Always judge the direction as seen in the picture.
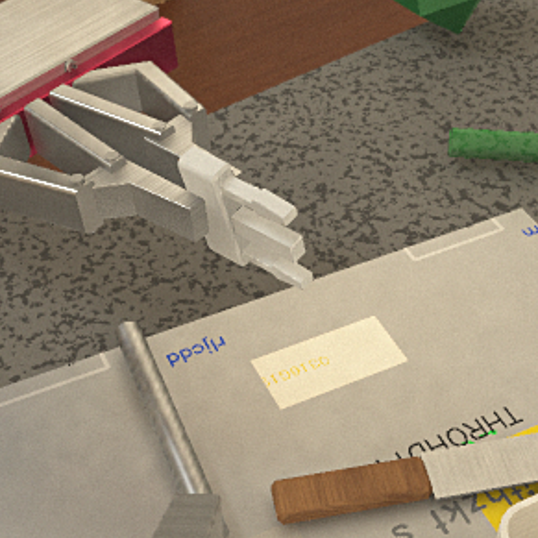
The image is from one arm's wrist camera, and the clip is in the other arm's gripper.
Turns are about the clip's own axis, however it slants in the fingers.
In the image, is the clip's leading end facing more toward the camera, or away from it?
Toward
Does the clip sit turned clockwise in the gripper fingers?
No
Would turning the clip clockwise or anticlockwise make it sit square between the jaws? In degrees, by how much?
Clockwise, 11.6°
